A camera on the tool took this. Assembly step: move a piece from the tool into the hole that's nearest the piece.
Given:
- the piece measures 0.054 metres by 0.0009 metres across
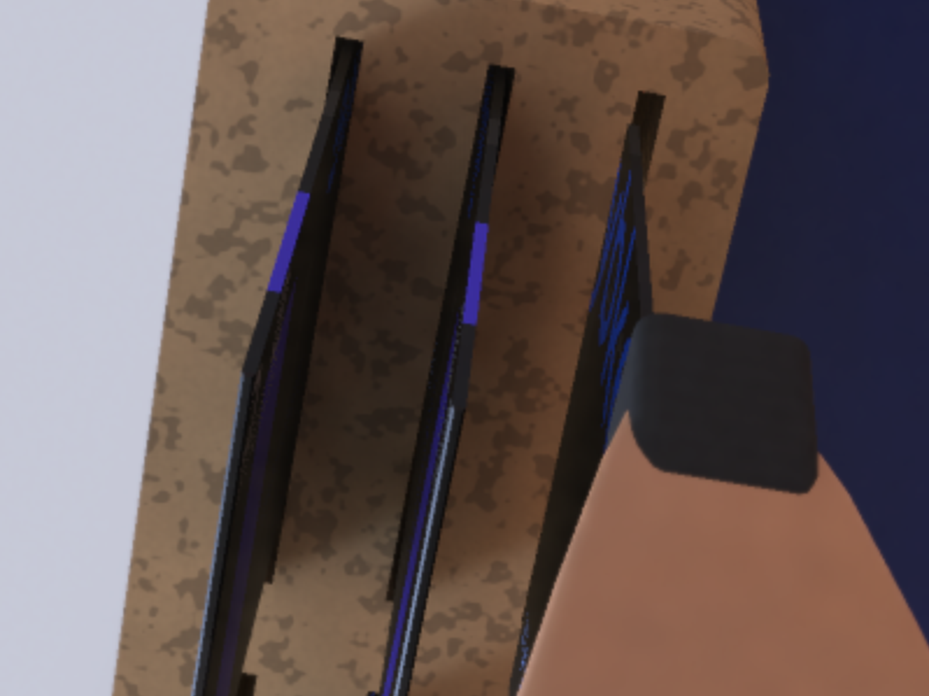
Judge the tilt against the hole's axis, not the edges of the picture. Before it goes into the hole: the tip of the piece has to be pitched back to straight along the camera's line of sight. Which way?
Toward the lens
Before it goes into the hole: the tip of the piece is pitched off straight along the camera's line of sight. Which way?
Away from the lens
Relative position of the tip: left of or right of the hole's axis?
left
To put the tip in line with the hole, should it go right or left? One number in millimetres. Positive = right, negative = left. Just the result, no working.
+1.5
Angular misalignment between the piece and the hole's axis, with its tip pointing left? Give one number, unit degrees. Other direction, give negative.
+1
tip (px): [571, 414]
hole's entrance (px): [589, 372]
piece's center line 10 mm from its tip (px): [571, 472]
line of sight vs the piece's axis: 28°
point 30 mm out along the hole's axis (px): [585, 580]
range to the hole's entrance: 19.0 cm
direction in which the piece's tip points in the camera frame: [-0.05, -0.29, 0.96]
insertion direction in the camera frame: [-0.04, -0.37, 0.93]
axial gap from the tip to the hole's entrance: 7.4 mm
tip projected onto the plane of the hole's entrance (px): [572, 369]
